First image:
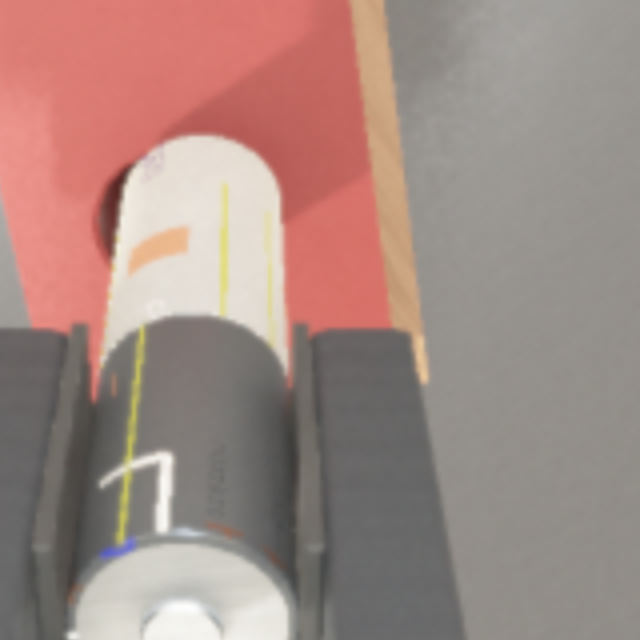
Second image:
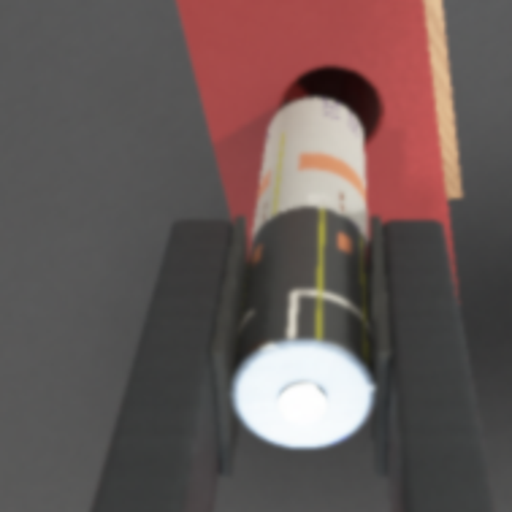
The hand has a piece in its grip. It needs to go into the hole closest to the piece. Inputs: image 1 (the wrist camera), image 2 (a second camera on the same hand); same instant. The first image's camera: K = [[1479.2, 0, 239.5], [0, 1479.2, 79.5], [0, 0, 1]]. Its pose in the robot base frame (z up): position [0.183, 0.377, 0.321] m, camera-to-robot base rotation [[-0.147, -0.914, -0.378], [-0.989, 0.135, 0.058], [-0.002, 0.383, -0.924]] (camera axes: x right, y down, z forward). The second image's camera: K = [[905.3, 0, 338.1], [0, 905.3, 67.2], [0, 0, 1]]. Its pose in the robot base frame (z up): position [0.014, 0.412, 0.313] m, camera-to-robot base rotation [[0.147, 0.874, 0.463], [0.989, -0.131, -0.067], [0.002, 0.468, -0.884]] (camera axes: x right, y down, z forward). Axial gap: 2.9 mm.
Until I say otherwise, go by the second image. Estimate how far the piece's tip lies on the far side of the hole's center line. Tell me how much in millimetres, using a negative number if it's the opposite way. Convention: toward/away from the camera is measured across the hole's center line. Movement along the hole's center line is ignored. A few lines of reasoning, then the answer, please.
The second image: tip at (315, 139), hole at (331, 112)
The first image: tip at (201, 203), hole at (177, 225)
Let g be the gap along the axis, d the offset away from the second image's camera, and s the offset to the right in the second image
s ≈ -2.9 mm
In the second image it looks 5.3 mm out along the axis: 0.51 g + 0.86 d + 0.01 s = 5.3
In the first image it looks -2.8 mm out along the axis: 0.47 g - 0.88 d + 0.06 s = -2.8
Solving: g = 2.9 mm, d = 4.5 mm
So: 4.5

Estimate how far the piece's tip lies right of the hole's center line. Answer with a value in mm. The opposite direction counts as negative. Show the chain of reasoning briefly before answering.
Tip at (315, 139), hole at (331, 112)
Gap along the axis ≈ 2.9 mm
Pushed straight in, it lands at (315, 131)
Its miss has a component of 15.3 px left
Scale that way ≈ 5.2 px/mm
Offset = 15.3 / 5.2 = 2.9 mm
So: -2.9

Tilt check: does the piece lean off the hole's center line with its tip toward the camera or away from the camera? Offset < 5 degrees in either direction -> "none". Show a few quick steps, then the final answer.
If it were straight, the piece would be seen about 32° from end-on
It's seen about 30° from end-on
Its back end leans 32 - 30 = 2° toward the camera, so its tip points away from the camera
So: none
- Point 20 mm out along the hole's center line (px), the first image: (169, 313)
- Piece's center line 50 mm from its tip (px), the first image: (188, 493)
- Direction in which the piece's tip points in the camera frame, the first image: [0.00, -0.43, 0.90]
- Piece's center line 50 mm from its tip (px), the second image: (306, 316)
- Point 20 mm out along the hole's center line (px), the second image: (330, 171)
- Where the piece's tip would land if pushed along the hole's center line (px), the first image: (202, 192)

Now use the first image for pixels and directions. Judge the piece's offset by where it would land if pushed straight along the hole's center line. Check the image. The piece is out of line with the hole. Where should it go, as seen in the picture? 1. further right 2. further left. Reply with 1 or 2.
2

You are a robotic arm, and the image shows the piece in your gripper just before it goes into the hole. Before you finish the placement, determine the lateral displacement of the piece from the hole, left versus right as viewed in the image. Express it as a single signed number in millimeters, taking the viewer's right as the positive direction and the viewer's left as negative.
+2.7 mm
